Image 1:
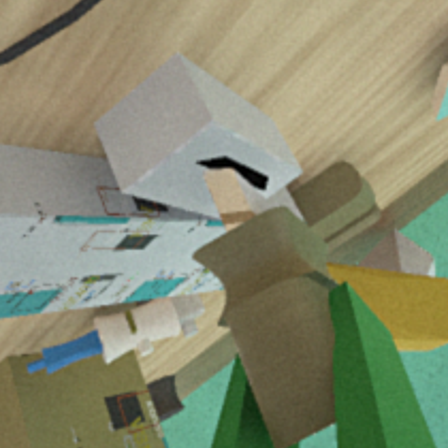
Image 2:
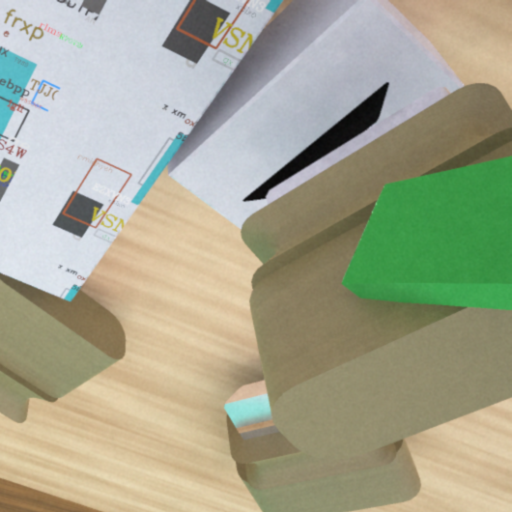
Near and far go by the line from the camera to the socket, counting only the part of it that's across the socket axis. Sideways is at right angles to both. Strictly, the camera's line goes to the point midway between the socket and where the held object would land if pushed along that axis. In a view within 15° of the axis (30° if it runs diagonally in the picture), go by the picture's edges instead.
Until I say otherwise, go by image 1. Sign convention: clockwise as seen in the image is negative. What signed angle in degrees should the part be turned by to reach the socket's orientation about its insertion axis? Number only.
10
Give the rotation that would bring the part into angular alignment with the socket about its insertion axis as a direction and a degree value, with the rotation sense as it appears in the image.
anticlockwise 10 deg
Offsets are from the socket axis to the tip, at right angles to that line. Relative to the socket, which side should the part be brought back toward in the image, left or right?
Right
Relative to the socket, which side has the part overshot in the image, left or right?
Left
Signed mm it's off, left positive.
2.1 mm
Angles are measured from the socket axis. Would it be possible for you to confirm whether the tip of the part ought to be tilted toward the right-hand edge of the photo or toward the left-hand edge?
It ought to be tilted toward the left-hand edge.
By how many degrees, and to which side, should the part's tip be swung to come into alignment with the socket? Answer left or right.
3 degrees, left
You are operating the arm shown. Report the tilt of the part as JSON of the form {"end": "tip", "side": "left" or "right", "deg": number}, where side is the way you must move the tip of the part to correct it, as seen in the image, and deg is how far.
{"end": "tip", "side": "left", "deg": 3}
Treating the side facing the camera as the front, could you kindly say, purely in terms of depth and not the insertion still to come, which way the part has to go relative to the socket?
Toward the back
